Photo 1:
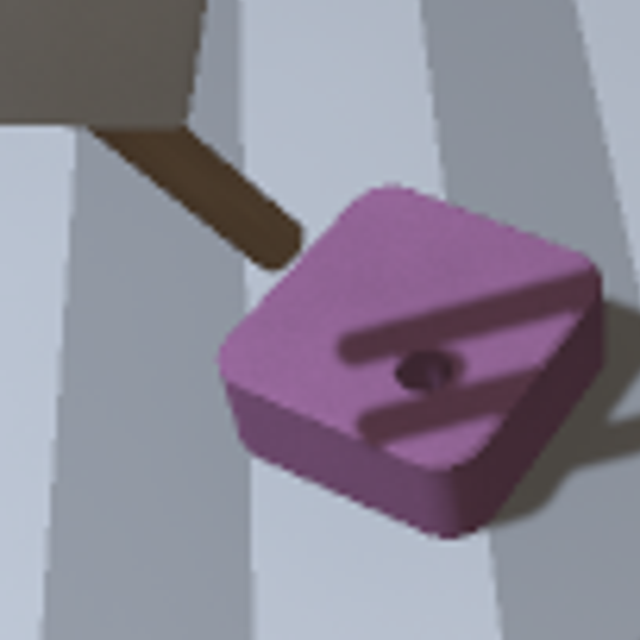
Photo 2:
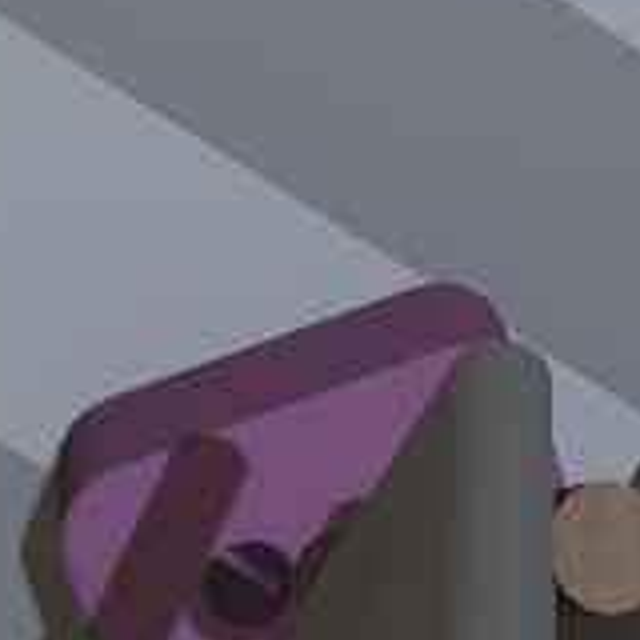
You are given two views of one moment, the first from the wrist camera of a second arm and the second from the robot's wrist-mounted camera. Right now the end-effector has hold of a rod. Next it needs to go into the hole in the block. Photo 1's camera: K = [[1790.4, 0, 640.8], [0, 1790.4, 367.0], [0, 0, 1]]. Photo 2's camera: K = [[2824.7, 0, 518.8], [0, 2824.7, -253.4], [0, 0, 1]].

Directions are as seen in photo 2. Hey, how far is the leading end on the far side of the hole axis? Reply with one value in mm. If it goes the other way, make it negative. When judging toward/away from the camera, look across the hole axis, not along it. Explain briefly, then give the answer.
Photo 2: leading end at [339, 580], hole at [250, 587]
Photo 1: leading end at [280, 246], hole at [423, 369]
Let g be the gap along the axis, d the offset away from photo 2's camera, and s the offset to the right in photo 2
s ≈ 5.9 mm
In photo 2 it looks 0.8 mm out along the axis: 0.43 g + 0.9 d - 0.03 s = 0.8
In photo 1 it looks 14.9 mm out along the axis: 0.67 g + 0.51 d + 0.54 s = 14.9
Solving: g = 26.2 mm, d = -11.4 mm
So: -11.4
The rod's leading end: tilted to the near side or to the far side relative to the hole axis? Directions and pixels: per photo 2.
Far side
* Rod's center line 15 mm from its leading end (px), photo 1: [186, 168]
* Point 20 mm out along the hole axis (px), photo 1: [403, 247]
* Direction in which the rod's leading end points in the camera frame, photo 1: [0.45, 0.45, 0.77]
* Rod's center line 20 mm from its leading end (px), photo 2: [438, 568]
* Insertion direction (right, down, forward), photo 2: [-0.17, -0.15, 0.97]
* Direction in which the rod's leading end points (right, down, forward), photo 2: [-0.33, 0.30, 0.89]
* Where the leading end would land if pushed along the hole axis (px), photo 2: [298, 421]
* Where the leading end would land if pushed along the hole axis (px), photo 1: [320, 409]
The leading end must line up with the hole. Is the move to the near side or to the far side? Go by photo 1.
Far side
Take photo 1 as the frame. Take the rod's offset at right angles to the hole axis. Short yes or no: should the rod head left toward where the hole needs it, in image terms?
No
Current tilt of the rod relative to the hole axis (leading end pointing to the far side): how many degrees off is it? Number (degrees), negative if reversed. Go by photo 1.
3
